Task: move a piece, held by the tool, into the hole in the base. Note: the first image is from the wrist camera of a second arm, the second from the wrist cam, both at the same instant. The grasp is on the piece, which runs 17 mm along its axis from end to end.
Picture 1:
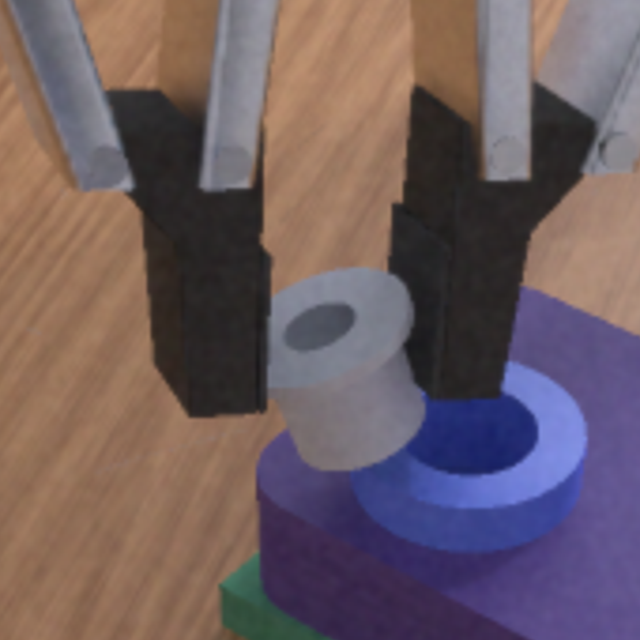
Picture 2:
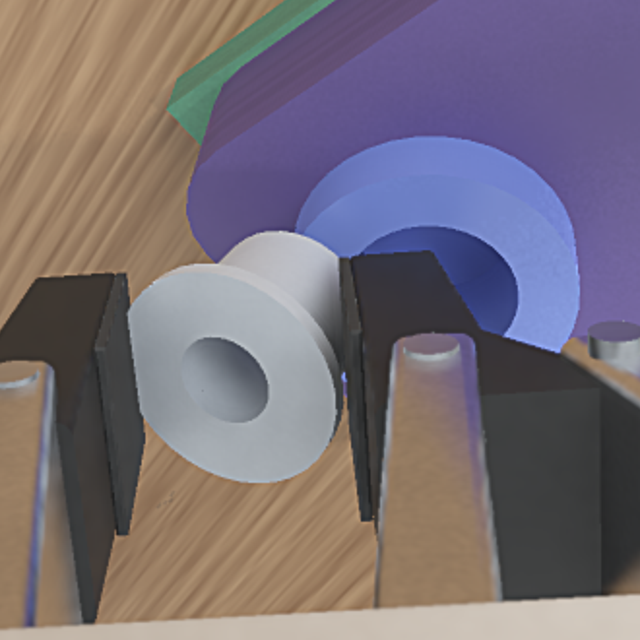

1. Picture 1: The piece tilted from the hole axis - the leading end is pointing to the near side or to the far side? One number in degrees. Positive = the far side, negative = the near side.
-2
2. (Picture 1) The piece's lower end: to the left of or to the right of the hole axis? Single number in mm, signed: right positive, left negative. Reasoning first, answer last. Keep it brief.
Leading end at (361, 426), hole at (468, 429)
Gap along the axis ≈ 3.2 mm
Pushed straight in, it lands at (360, 444)
Its miss has a component of 107.1 px left
Scale that way ≈ 7.24 px/mm
Offset = 107.1 / 7.24 = 14.8 mm
=> -14.8
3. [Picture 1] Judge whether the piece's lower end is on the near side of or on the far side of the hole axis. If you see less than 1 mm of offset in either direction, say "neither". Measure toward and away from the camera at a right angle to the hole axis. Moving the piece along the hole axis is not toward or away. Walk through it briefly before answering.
Picture 1: leading end at (361, 426), hole at (468, 429)
Picture 2: leading end at (291, 305), hole at (430, 297)
Let g be the gap along the axis, d the offset away from picture 1's camera, and s the offset to the right in picture 1
s ≈ -14.8 mm
In picture 1 it looks -0.4 mm out along the axis: 0.77 g + 0.64 d + 0.02 s = -0.4
In picture 2 it looks 1.7 mm out along the axis: 0.6 g - 0.76 d + 0.23 s = 1.7
Solving: g = 3.3 mm, d = -4.1 mm
=> near side
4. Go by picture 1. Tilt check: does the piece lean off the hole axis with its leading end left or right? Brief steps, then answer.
Leading end at (361, 426)
10 mm back along its center line: (336, 368)
If it were straight, that would be at (361, 367)
The difference has a component of 25.1 px left
At about 7.52 px/mm, that's 25.1 / 7.52 = 3.3 mm
Its rear end leans asin(3.3 / 10) = 19° that way, so its leading end points right
=> right
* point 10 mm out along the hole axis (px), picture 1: (471, 371)
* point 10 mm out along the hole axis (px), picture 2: (427, 353)
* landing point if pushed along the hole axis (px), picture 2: (294, 288)
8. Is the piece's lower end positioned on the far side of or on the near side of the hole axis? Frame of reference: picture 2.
far side
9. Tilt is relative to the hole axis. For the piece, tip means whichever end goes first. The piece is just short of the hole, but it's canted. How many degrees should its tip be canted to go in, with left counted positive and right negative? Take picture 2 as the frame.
+19°
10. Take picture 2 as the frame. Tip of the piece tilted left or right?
Right
